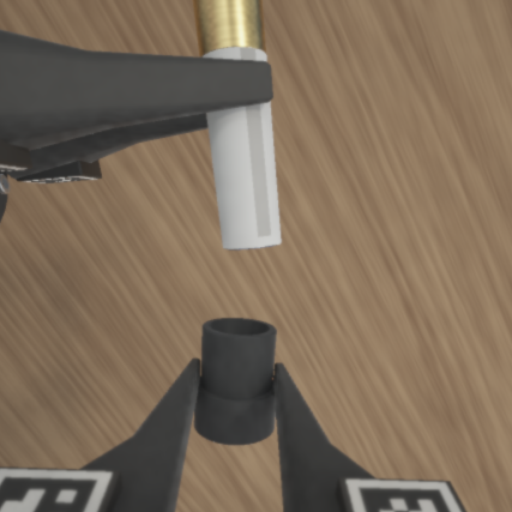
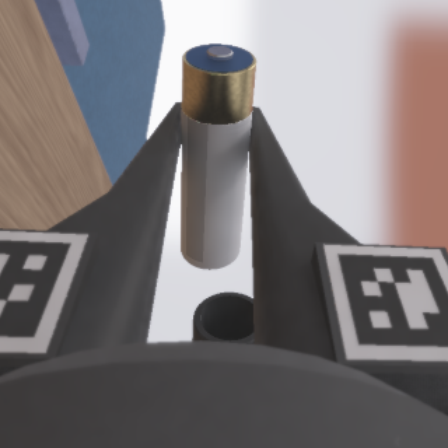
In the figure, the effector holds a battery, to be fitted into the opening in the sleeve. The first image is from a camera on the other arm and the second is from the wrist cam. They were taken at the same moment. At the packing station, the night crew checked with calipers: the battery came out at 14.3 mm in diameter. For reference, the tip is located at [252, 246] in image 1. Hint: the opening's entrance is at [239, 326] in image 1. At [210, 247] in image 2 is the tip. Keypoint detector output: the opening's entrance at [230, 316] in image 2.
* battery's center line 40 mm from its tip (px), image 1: [232, 53]
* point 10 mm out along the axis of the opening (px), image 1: [242, 286]
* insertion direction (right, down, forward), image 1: [-0.08, 0.94, 0.33]
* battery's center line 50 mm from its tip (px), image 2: [219, 56]
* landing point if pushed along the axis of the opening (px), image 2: [207, 310]
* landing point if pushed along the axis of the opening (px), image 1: [247, 321]
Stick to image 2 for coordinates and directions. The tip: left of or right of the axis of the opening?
left
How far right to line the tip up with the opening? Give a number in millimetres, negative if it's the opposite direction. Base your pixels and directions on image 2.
+5.8
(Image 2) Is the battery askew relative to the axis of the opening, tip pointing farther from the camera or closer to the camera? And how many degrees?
farther, 9°
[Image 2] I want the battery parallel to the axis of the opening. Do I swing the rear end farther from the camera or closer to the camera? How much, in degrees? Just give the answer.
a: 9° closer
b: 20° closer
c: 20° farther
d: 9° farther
d
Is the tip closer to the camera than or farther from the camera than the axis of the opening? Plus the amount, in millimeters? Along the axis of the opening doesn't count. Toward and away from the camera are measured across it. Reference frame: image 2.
farther, 1.9 mm
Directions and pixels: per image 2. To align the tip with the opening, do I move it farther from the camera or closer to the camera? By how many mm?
closer, 1.9 mm
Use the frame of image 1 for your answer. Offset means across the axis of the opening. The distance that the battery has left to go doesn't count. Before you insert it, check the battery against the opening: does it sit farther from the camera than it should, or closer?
Farther
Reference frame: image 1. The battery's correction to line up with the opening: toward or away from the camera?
Toward
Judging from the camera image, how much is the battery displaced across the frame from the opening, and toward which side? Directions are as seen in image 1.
1.9 mm toward the right
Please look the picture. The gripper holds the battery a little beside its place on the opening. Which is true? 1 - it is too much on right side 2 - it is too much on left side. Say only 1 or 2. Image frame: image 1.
1
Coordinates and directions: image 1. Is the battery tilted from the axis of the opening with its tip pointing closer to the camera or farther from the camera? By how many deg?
0°
